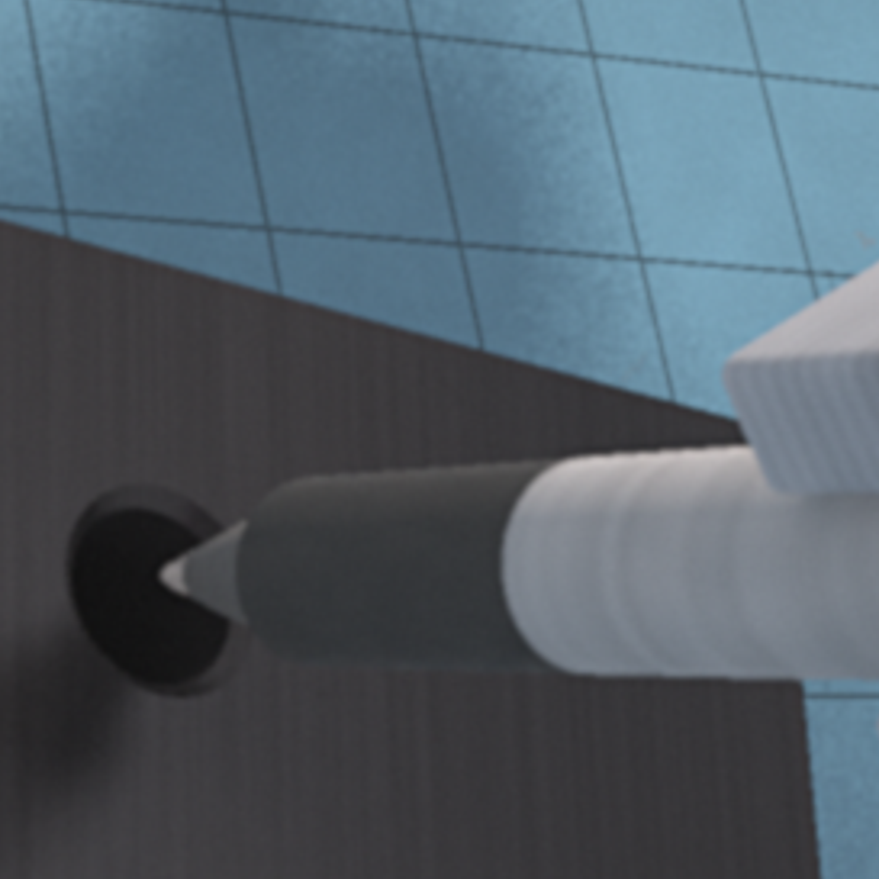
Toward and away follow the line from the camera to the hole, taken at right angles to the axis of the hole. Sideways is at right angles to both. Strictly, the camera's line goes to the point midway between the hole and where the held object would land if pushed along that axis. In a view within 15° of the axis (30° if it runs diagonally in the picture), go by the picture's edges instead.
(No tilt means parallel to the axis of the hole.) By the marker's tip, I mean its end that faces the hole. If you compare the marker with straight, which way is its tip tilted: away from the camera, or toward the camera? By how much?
Away from the camera, 10 degrees
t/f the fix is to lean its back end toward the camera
false
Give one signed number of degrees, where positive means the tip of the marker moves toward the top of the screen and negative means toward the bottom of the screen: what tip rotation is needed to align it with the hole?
-15
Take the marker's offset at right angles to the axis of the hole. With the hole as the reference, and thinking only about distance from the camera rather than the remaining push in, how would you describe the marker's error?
Further from the camera than the target
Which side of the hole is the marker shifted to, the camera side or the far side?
The far side, 1.1 mm.
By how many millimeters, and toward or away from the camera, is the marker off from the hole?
1.1 mm away from the camera.
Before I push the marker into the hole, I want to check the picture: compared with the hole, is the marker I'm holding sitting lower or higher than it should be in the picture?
higher
